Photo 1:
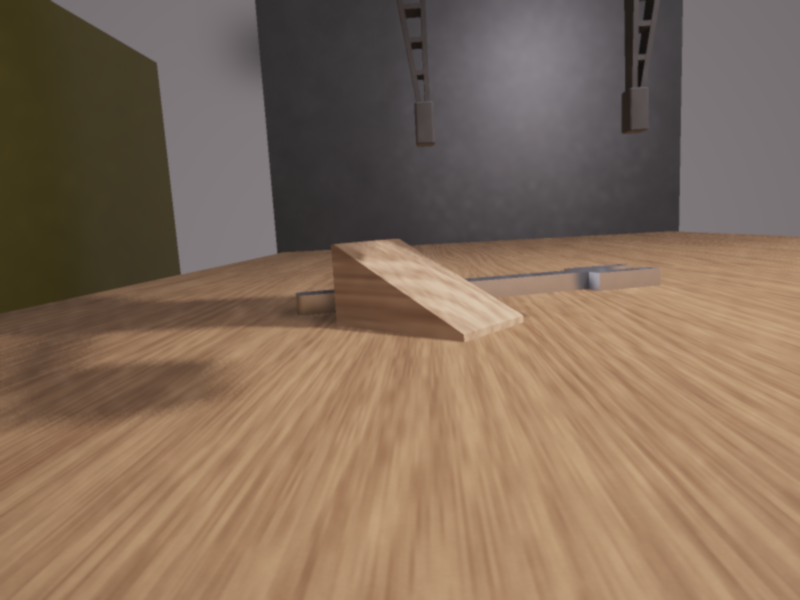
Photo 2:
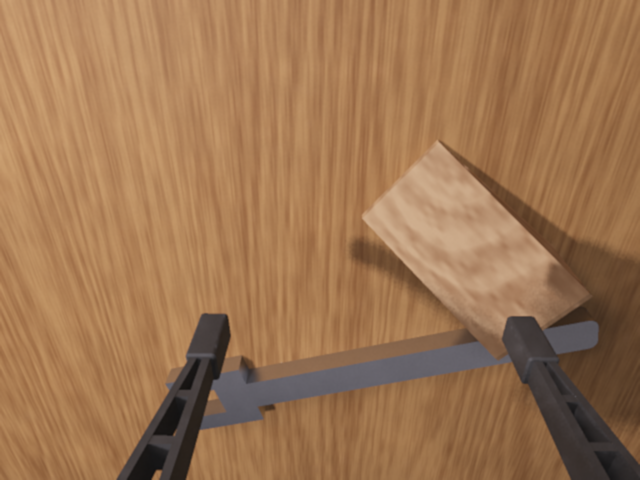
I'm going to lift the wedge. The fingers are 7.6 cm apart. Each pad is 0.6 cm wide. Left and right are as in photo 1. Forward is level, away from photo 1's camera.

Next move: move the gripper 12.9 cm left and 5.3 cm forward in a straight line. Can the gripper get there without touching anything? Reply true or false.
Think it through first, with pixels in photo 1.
Path of the gripper's tip: (529, 138) to (248, 169)
Height above the table: 7.6 cm to 7.6 cm
Nothing is in the way.
Answer: true
